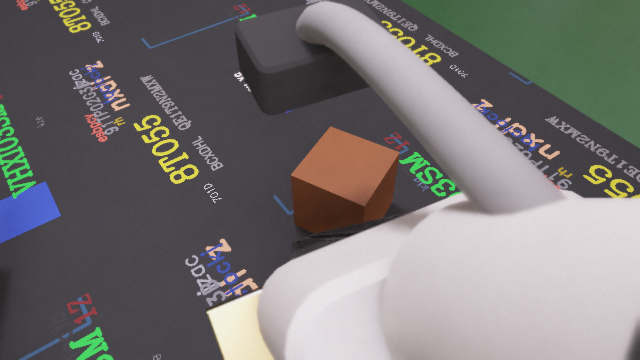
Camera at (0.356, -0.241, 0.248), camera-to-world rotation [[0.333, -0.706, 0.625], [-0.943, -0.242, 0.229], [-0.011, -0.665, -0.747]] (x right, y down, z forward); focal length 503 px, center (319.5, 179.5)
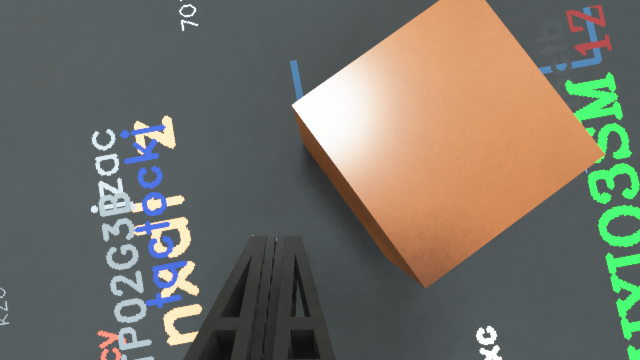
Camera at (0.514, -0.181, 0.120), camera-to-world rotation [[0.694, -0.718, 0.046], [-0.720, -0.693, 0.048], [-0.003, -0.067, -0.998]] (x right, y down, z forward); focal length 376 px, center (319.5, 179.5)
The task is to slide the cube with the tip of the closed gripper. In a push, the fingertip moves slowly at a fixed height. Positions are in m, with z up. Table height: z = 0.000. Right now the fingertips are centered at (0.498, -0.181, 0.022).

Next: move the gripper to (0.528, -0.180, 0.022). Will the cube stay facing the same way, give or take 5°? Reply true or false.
false

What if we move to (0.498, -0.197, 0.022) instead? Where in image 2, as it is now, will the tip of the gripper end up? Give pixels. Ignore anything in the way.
(324, 294)

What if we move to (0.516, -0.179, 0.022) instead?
(320, 195)

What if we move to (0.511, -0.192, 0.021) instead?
(343, 241)

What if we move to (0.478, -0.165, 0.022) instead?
(177, 263)

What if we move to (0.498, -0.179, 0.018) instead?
(274, 241)
